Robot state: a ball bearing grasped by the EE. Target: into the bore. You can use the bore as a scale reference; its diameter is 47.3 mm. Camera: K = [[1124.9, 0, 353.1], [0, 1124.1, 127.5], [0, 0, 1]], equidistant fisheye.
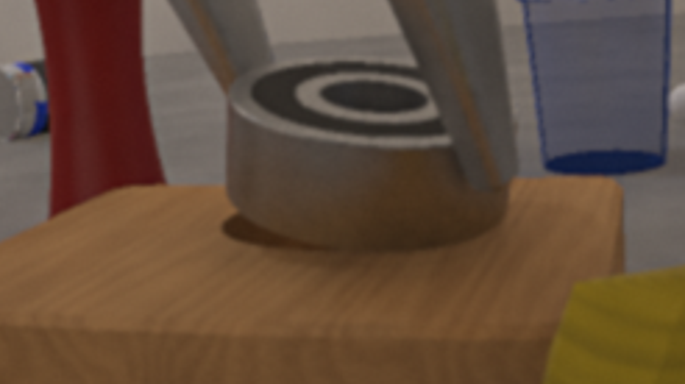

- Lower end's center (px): (367, 190)
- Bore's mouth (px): (355, 214)
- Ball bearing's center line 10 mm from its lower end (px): (371, 133)
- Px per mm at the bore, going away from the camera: 1.3
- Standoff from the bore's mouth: 6.2 mm
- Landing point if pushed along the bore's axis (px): (369, 227)
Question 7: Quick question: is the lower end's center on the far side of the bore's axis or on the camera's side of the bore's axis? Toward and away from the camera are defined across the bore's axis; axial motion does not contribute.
Camera's side
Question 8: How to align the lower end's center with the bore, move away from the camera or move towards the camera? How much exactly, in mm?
10.3 mm away
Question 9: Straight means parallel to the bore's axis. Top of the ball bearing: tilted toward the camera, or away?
Toward
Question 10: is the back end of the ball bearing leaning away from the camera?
no
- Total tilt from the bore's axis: 13°
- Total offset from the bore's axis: 10.5 mm
